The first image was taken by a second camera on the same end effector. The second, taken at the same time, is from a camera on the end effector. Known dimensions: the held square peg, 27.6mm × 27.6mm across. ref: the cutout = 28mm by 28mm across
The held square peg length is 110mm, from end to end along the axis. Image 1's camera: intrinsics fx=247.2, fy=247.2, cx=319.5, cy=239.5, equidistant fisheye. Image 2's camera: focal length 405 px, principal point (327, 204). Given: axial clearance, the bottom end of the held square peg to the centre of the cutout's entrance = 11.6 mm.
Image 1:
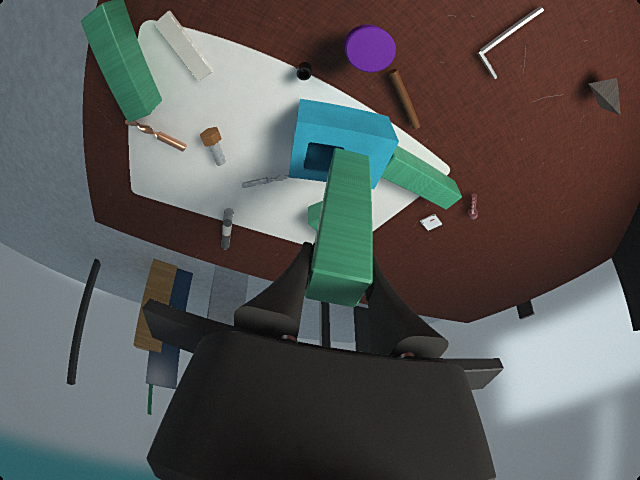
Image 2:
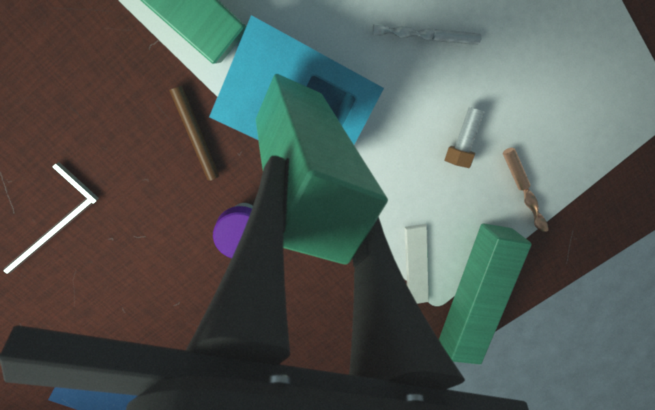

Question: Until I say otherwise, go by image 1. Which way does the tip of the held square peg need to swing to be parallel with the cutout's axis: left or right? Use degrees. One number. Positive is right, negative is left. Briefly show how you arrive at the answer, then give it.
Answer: Tip at (348, 166)
50 mm back along its center line: (344, 207)
If it were straight, that would be at (354, 216)
The difference has a component of 10.0 px left
At about 1.57 px/mm, that's 10.0 / 1.57 = 6.4 mm
Its rear end leans asin(6.4 / 50) = 7° that way, so its tip points right
So: -7
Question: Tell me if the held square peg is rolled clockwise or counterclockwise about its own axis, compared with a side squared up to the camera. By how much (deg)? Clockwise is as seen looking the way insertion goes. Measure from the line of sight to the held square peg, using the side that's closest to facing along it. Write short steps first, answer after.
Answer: Across its tip, its midline runs from (332, 162) to (363, 169)
Square to the camera, that would run from (332, 164) to (364, 167)
So it's rolled about 10° clockwise
So: Clockwise, 10°
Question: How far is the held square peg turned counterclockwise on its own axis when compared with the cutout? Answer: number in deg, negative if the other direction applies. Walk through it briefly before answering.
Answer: Across its tip, its midline runs from (332, 162) to (363, 169)
Matched to the cutout, that would run from (332, 161) to (363, 170)
So it's rolled about 2° counterclockwise
So: 2
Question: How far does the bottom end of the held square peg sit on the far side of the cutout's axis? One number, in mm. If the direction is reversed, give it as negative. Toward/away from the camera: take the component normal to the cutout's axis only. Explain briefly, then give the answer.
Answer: Tip at (348, 166), cutout at (322, 158)
Gap along the axis ≈ 11.6 mm
Pushed straight in, it lands at (346, 156)
Its miss has a component of 0.2 px to the near side
Scale that way ≈ 0.94 px/mm
Offset = 0.2 / 0.94 = 0.2 mm
So: -0.2
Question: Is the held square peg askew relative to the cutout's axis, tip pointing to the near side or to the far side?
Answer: Far side
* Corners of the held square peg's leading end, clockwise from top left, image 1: (335, 148), (368, 156), (359, 182), (329, 175)
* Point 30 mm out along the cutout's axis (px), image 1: (323, 184)
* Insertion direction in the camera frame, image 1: [-0.01, -0.85, 0.53]
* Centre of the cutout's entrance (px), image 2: (323, 109)
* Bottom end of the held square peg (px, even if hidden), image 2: (288, 107)
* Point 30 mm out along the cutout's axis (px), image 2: (329, 117)
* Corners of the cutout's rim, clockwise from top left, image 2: (312, 74), (357, 98), (334, 142), (290, 121)
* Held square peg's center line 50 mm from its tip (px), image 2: (302, 145)
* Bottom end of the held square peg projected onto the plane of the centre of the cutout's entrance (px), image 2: (288, 104)
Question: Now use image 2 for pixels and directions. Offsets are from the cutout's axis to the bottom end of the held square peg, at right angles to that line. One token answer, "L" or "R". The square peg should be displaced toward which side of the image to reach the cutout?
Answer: R
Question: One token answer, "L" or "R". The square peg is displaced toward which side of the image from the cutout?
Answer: L
